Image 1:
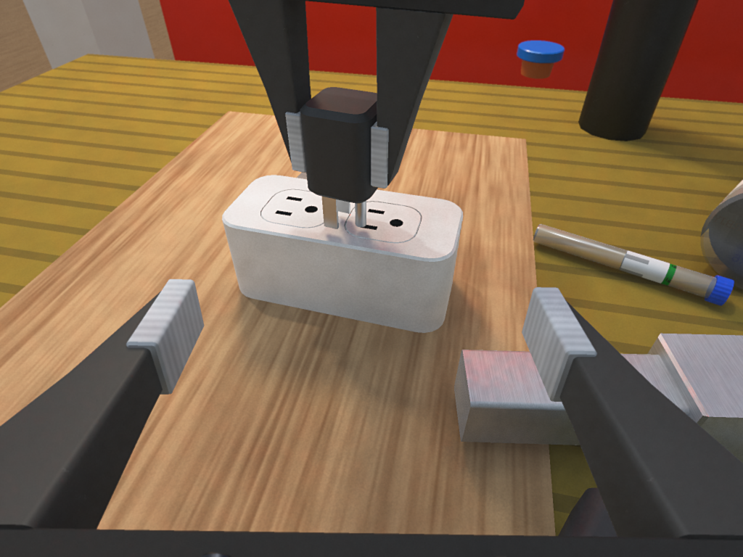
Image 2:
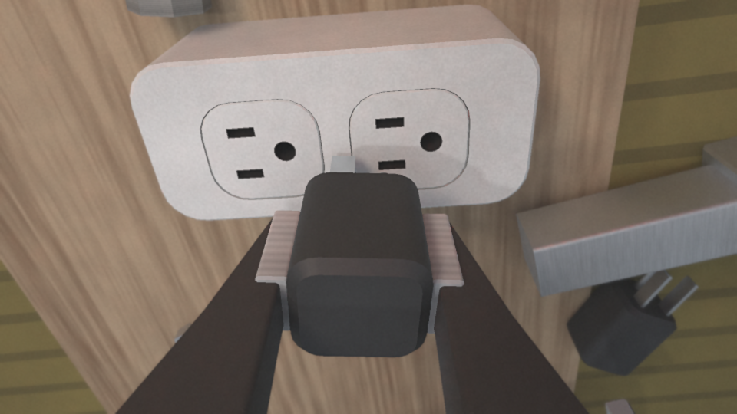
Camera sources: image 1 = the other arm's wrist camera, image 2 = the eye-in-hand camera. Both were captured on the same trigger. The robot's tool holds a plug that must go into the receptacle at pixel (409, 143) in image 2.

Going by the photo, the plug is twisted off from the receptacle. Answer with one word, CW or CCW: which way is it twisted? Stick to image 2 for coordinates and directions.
CW

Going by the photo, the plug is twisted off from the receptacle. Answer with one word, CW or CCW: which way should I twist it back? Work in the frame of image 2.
CCW

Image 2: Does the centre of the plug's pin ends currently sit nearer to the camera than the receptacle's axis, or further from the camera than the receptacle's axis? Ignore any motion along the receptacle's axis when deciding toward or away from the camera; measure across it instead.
further

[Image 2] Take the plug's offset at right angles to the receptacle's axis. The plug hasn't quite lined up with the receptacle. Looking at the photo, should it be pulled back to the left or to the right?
It should be pulled back to the right.
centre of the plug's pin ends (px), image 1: (348, 222)
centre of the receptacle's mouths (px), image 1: (383, 220)
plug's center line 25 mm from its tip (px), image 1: (346, 170)
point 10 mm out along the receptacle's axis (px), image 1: (384, 201)
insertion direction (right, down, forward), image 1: [0.00, 0.75, 0.66]
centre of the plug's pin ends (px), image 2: (362, 178)
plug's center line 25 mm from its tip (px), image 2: (361, 231)
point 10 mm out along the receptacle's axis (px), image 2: (412, 160)
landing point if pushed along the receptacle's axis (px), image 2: (362, 174)
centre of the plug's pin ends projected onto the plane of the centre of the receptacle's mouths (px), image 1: (348, 226)
